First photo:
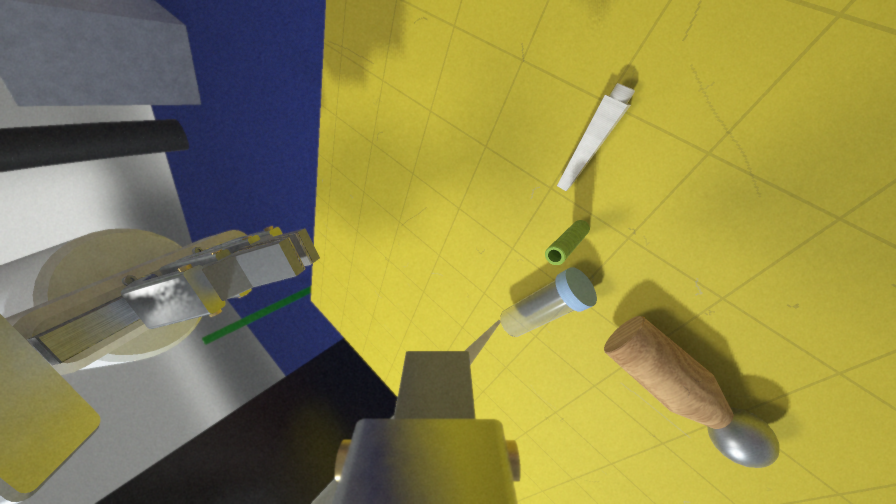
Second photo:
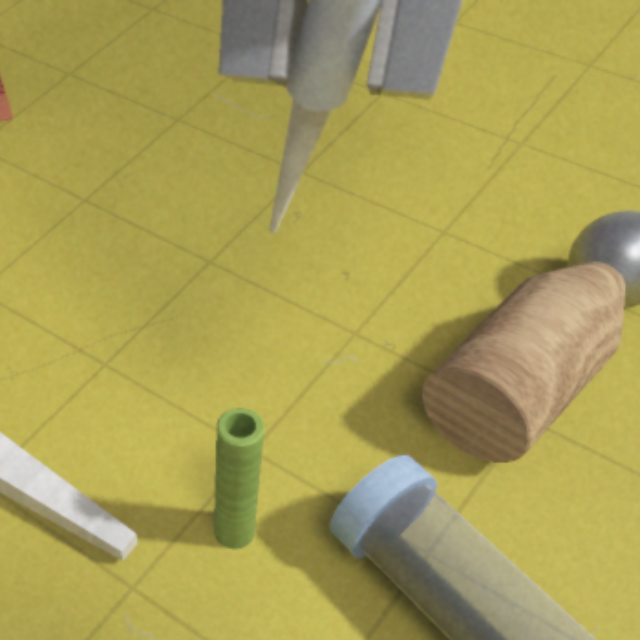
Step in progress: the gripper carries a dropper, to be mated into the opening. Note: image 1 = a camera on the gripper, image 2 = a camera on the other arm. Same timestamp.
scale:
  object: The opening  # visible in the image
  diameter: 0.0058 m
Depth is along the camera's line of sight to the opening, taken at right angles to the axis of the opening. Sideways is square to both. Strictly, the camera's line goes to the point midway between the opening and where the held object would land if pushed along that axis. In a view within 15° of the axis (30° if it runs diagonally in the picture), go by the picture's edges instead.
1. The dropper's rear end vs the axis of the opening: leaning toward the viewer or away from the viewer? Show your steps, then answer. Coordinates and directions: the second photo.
If it were straight, the dropper would be seen about 48° from end-on
It's seen about 43° from end-on
Its rear end leans 48 - 43 = 5° toward the viewer, so its tip points away from the viewer
So: Toward

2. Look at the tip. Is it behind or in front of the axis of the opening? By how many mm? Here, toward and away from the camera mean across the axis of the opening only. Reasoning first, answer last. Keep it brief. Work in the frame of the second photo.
The second photo: tip at [272, 230], opening at [240, 425]
The first photo: tip at [499, 321], opening at [554, 256]
Let g be the gap along the axis, d the offset away from the second photo's camera, and s the offset to the right in the second photo
s ≈ 2.9 mm
In the second photo it looks 28.7 mm out along the axis: 0.6 g + 0.8 d - 0.01 s = 28.7
In the first photo it looks 26.5 mm out along the axis: 0.5 g - 0.51 d + 0.7 s = 26.5
Solving: g = 48.5 mm, d = -0.4 mm
So: In front, 0.4 mm

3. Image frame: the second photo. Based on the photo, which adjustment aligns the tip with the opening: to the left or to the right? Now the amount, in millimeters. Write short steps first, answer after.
Tip at [272, 230], opening at [240, 425]
Gap along the axis ≈ 48.9 mm
Pushed straight in, it lands at [256, 428]
Its miss has a component of 15.9 px to the right
Scale that way ≈ 5.43 px/mm
Offset = 15.9 / 5.43 = 2.9 mm
So: Left, 2.9 mm

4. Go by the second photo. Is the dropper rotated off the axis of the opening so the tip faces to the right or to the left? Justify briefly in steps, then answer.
Tip at [272, 230]
30 mm back along its center line: [326, 59]
If it were straight, that would be at [288, 42]
The difference has a component of 39.3 px to the right
At about 8.53 px/mm, that's 39.3 / 8.53 = 4.6 mm
Its rear end leans asin(4.6 / 30) = 9° that way, so its tip points to the left
So: Left
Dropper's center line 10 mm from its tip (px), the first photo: [481, 341]
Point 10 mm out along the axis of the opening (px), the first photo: [546, 265]
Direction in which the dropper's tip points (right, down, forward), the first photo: [0.65, -0.48, 0.59]
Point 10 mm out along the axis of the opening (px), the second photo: [242, 392]
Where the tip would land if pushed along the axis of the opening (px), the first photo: [553, 262]

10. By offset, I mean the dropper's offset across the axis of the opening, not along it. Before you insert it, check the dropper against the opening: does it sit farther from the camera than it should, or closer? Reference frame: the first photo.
Farther

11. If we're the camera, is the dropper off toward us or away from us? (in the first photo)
away from us
